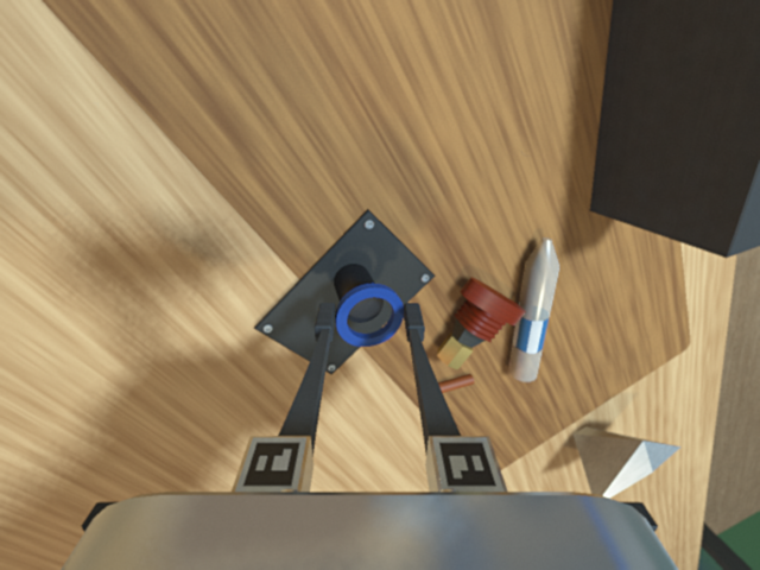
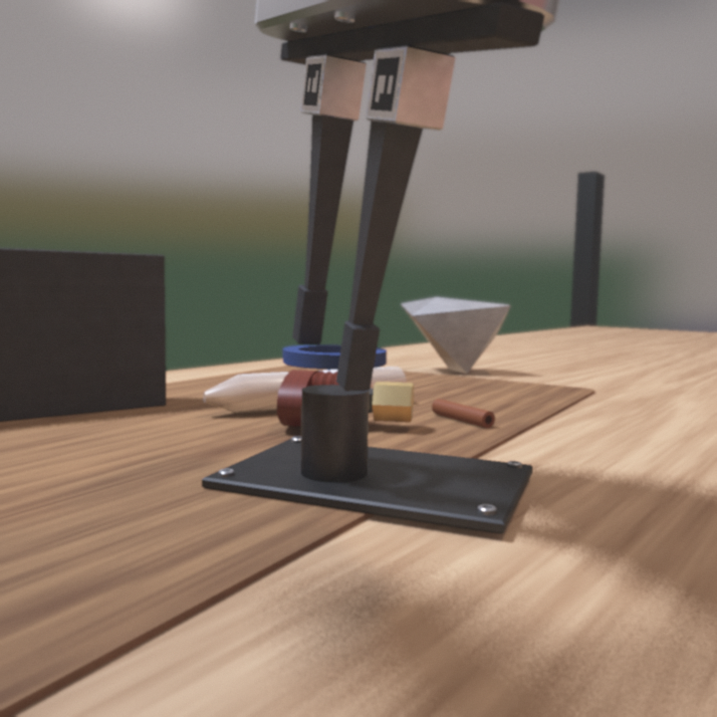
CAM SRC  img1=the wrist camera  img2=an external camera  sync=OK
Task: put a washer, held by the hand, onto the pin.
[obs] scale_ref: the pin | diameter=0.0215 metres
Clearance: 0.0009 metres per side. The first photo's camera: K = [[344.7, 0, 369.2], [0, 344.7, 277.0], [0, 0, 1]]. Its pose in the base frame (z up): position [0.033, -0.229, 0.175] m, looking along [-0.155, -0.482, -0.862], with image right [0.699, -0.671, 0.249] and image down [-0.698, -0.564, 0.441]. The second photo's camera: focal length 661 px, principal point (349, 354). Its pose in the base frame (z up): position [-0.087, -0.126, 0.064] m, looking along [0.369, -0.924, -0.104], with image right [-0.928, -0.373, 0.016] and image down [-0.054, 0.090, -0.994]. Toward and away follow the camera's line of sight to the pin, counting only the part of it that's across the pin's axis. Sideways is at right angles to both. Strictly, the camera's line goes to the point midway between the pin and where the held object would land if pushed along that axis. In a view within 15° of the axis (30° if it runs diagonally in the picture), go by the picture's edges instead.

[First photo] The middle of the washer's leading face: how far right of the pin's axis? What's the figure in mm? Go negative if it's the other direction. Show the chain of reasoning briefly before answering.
Leading end at (368, 313), pin at (363, 304)
Gap along the axis ≈ 8.4 mm
Pushed straight on, it lands at (364, 304)
Its miss has a component of 1.4 px right
Scale that way ≈ 1.99 px/mm
Offset = 1.4 / 1.99 = 0.7 mm
Answer: +0.7
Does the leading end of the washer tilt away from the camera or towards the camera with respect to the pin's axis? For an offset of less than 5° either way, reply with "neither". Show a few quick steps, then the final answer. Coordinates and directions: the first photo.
If it were straight, the washer would be seen about 36° from end-on
It's seen about 36° from end-on
Its rear end leans 36 - 36 = 0°
Answer: neither
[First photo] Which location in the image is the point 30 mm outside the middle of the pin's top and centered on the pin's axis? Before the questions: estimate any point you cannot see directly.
(379, 340)
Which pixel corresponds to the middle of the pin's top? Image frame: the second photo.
(335, 389)
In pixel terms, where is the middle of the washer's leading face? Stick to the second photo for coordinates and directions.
(334, 363)
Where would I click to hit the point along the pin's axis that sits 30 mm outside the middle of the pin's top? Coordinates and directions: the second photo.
(336, 295)
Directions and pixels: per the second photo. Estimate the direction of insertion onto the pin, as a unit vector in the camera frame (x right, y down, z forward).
[-0.02, 0.99, 0.10]
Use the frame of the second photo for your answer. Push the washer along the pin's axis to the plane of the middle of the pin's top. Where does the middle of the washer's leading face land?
(334, 389)
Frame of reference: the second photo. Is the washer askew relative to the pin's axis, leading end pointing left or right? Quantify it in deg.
0°
